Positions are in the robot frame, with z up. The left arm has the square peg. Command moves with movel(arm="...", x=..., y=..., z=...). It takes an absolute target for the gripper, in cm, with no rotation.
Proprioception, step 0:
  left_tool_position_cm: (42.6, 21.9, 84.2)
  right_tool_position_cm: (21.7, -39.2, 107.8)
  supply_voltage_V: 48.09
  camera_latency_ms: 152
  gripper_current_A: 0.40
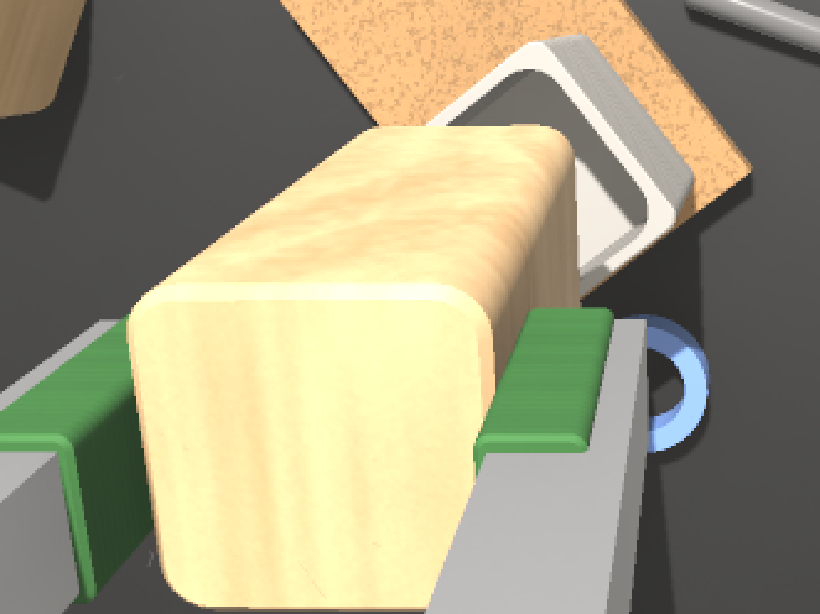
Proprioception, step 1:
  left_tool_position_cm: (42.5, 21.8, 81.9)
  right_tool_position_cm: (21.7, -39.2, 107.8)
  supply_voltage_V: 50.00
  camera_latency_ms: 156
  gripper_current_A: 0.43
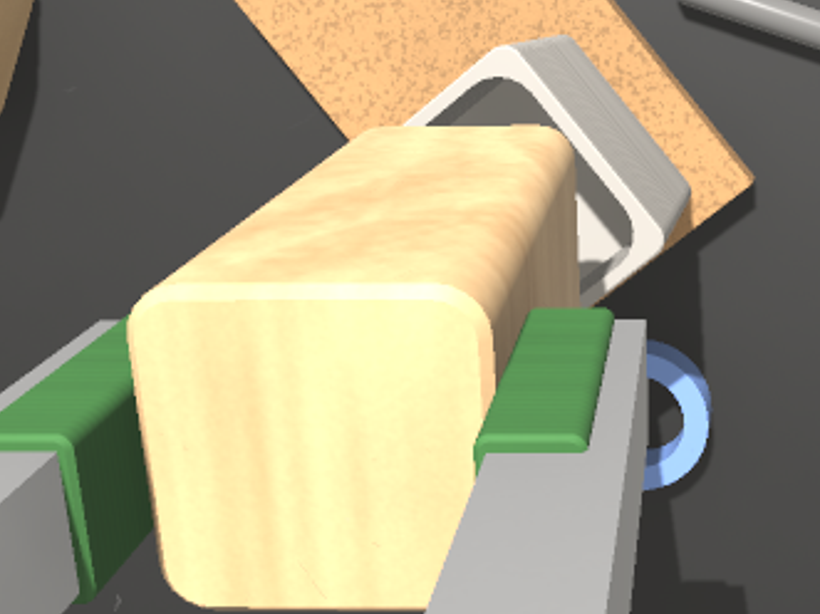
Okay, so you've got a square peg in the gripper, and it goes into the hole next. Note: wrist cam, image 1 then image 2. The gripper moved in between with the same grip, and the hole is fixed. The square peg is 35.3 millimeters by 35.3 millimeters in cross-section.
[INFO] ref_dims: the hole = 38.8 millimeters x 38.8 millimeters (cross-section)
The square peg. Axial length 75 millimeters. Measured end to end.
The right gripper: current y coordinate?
-39.2
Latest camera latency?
156 ms
